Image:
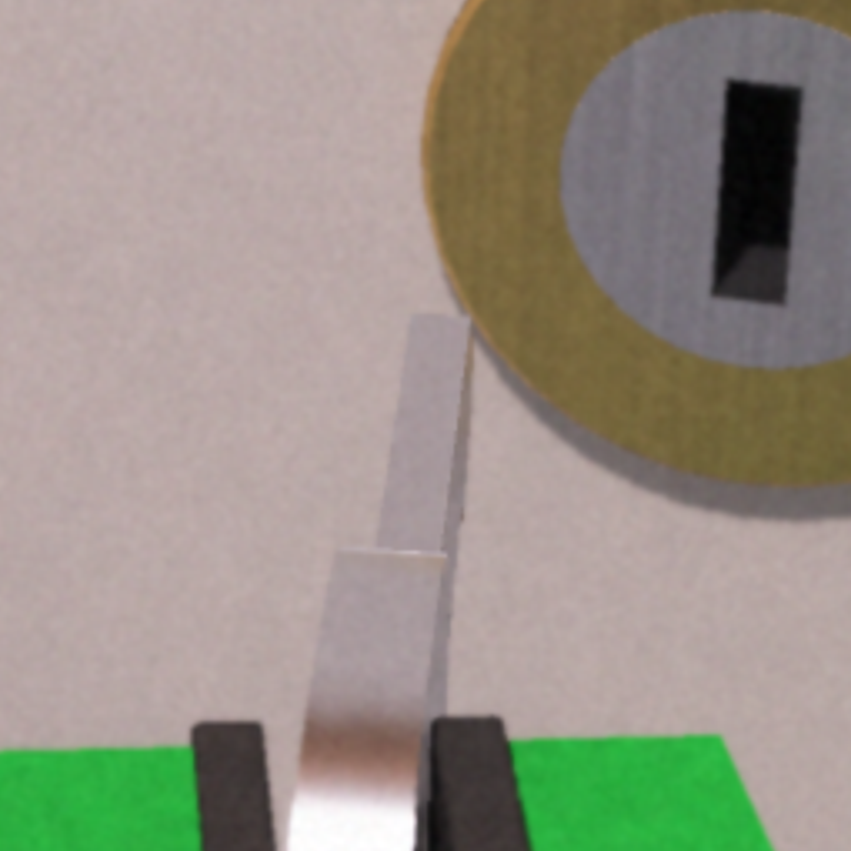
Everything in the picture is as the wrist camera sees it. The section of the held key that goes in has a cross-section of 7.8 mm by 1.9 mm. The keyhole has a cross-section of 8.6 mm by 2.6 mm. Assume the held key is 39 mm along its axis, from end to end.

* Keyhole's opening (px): [756, 193]
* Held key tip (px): [444, 375]
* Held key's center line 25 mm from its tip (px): [382, 824]
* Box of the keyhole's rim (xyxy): [711, 77, 803, 306]
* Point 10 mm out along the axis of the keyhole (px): [702, 328]
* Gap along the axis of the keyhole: 14 mm
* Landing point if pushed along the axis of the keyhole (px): [538, 185]
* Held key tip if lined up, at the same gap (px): [679, 388]
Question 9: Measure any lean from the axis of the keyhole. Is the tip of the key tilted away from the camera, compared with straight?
Yes
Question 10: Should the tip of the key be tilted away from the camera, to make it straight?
No
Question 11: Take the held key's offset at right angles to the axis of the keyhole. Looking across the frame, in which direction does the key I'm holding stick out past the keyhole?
To the left.
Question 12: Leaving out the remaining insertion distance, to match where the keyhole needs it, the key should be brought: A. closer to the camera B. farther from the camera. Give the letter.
A
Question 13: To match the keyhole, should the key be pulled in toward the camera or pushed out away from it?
Pulled in
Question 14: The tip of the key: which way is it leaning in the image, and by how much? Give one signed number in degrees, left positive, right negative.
9°
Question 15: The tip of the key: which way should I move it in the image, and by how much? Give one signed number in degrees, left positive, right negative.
-9°
